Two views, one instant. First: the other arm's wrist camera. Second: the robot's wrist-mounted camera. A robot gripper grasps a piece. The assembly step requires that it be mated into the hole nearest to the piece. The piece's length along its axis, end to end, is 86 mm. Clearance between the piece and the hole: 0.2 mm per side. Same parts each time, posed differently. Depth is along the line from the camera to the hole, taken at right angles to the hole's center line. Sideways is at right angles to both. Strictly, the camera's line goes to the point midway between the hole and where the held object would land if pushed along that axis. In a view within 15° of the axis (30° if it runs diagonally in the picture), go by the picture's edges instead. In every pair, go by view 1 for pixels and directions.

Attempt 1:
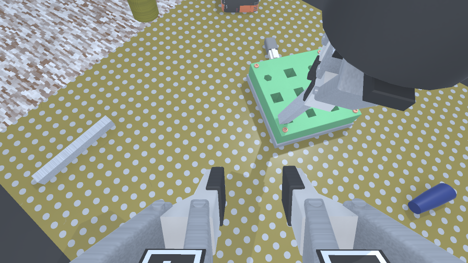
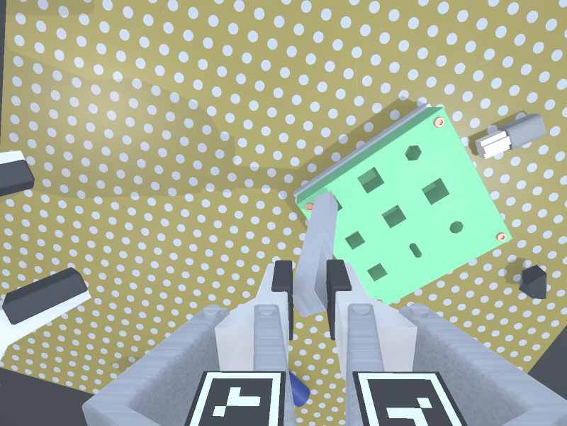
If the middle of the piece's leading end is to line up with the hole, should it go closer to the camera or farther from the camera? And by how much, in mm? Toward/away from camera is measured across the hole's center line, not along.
Farther, 3.7 mm
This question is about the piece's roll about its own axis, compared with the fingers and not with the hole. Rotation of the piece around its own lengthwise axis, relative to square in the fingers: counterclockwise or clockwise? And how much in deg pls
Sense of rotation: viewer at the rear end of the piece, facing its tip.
Counterclockwise, 27°
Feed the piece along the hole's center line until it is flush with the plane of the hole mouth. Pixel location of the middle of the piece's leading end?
x=282, y=120
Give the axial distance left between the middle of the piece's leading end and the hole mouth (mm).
2.7 mm

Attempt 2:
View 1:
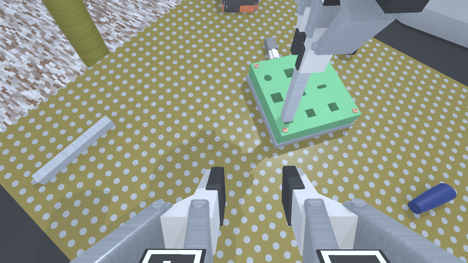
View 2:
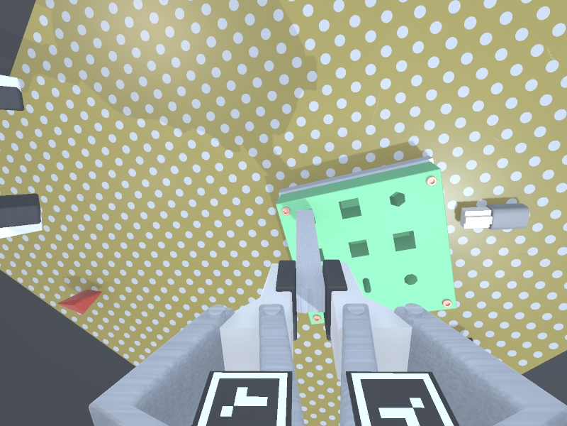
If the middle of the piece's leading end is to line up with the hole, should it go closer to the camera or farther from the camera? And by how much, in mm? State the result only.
Farther, 1.3 mm
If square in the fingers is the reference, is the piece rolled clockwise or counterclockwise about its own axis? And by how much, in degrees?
0°
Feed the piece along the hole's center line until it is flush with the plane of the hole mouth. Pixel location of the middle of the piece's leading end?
x=285, y=119
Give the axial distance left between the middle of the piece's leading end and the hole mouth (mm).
3.7 mm

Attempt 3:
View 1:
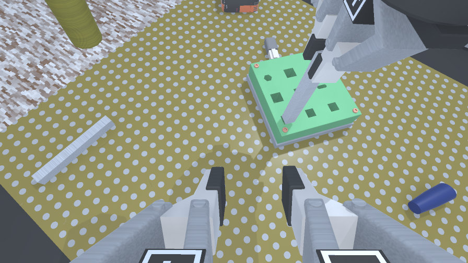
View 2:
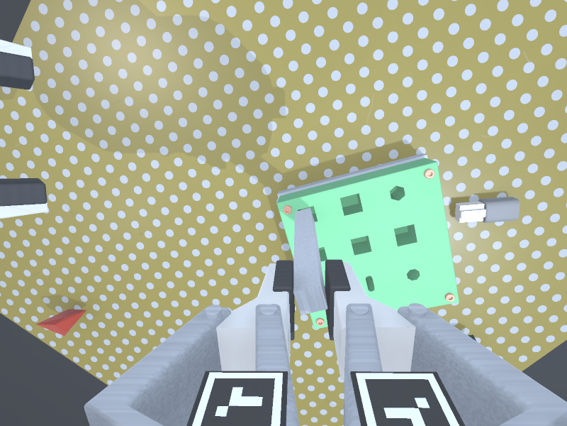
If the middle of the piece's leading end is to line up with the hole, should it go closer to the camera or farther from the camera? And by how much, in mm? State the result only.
Farther, 1.4 mm
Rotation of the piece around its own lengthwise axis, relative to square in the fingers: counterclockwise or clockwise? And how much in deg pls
Counterclockwise, 15°
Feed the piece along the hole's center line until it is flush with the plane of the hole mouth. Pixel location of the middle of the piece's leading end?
x=287, y=120
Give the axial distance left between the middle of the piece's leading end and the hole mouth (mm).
3.4 mm

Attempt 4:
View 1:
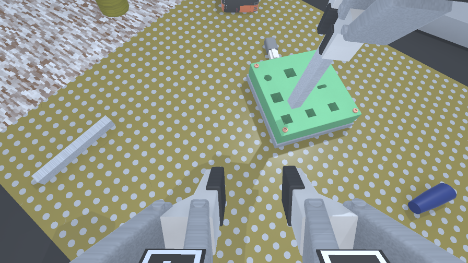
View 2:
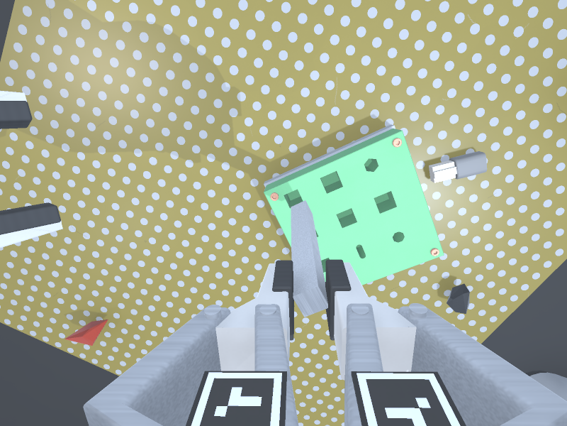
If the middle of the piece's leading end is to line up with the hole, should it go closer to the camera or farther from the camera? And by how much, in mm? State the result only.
Closer, 4.9 mm
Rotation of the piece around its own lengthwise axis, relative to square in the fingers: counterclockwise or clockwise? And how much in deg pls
Counterclockwise, 25°
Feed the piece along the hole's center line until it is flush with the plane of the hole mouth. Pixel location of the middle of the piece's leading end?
x=287, y=115
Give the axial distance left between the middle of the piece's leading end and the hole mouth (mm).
22.0 mm
